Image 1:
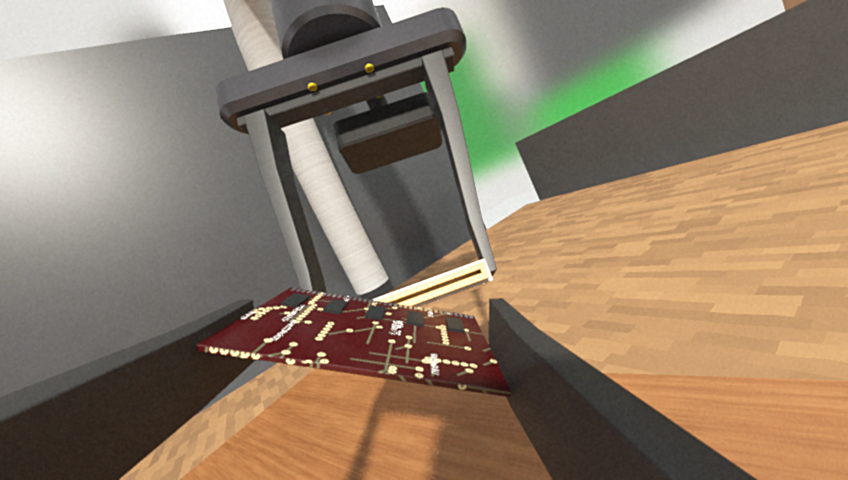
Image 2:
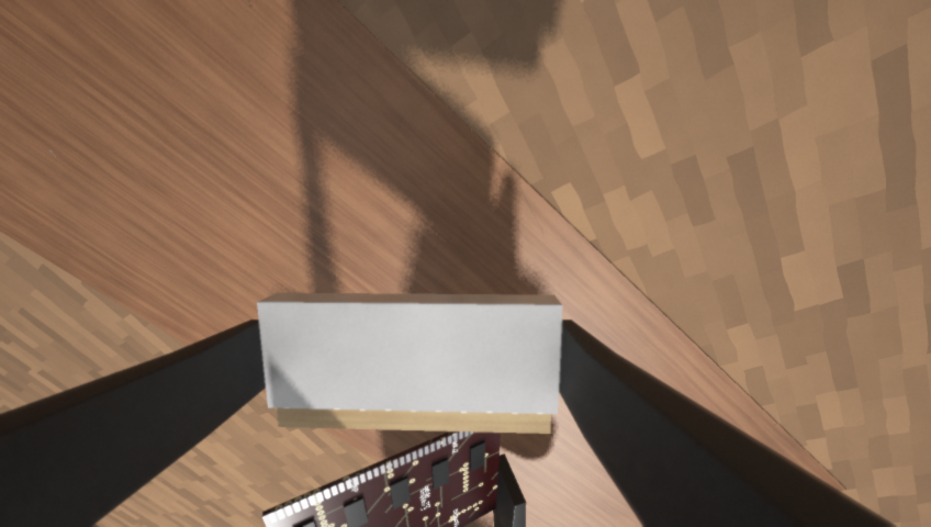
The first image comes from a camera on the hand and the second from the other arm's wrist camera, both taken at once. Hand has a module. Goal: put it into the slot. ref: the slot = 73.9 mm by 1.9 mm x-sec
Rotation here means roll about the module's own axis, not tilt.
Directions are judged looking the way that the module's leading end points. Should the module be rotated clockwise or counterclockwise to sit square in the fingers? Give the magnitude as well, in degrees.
9 degrees counterclockwise
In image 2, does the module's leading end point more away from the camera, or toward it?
toward
